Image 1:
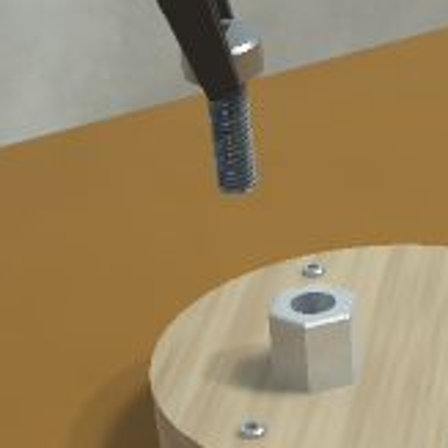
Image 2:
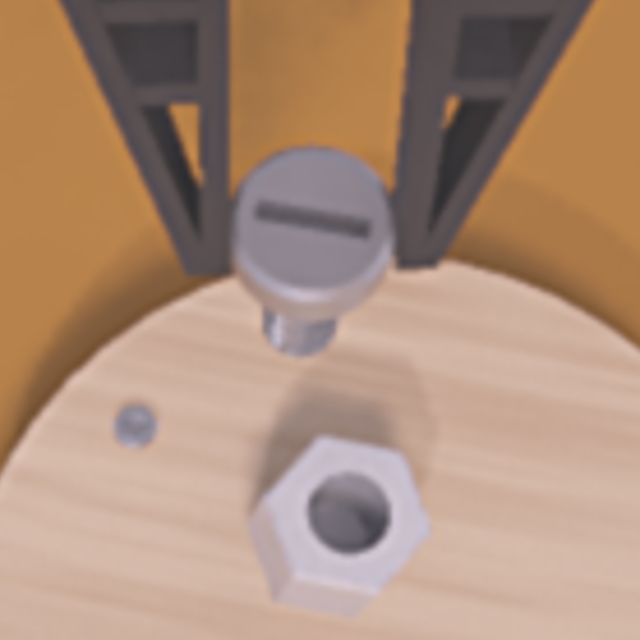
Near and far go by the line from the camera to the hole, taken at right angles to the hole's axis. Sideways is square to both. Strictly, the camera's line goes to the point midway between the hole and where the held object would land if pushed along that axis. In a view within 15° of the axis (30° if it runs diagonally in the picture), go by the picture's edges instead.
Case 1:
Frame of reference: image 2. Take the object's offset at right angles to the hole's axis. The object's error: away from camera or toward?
Away from the camera.
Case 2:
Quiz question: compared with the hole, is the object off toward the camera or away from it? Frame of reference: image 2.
Away from it
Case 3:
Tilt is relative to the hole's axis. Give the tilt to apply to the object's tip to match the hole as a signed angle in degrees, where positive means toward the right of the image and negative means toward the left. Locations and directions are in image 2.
-5.2°
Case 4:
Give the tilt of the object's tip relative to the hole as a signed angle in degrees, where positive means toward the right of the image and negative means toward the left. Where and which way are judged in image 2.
+5.2°
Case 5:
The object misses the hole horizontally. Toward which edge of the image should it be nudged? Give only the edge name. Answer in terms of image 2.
right
